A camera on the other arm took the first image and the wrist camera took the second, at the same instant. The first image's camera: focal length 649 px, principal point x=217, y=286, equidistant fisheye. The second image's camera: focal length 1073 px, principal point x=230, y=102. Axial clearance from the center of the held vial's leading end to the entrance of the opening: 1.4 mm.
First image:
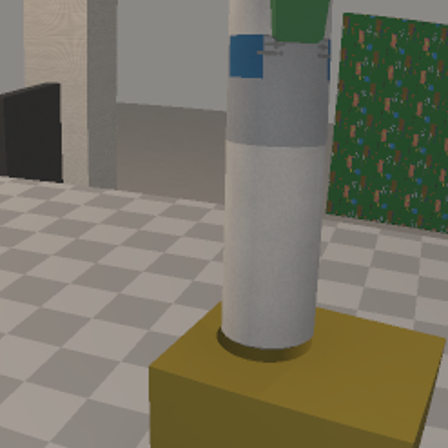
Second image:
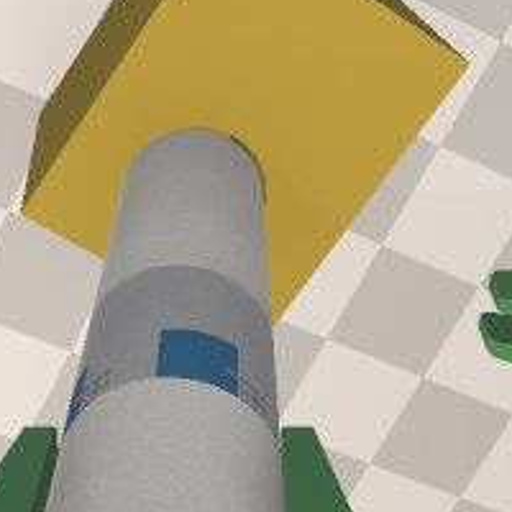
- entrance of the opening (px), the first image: x=264, y=337
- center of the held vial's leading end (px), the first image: x=267, y=331
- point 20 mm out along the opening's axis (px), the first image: x=269, y=275
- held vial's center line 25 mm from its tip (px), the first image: x=271, y=250
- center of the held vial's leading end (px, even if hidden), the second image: x=192, y=192
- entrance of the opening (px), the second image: x=195, y=194
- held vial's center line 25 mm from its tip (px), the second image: x=187, y=251
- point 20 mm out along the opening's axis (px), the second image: x=203, y=238
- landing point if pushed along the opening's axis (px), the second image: x=192, y=189
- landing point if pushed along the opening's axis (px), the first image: x=267, y=335
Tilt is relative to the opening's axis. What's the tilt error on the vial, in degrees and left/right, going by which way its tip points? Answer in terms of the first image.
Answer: 2° right
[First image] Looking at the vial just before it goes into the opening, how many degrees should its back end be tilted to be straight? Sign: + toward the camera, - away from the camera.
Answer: +6°
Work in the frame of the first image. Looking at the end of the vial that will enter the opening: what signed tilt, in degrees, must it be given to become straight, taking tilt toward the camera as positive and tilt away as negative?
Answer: -6°
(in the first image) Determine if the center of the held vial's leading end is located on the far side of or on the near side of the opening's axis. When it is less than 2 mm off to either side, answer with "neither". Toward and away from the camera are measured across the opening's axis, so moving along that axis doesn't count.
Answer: neither
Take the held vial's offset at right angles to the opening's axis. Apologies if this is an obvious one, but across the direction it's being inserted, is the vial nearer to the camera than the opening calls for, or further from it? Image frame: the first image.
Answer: further
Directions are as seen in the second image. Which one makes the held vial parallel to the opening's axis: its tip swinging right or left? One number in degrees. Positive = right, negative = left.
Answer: -6
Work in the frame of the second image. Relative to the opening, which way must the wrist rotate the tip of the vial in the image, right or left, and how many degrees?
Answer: Left, 6 degrees
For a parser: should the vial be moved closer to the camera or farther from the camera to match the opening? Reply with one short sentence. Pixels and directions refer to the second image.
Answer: It should be moved farther from the camera.
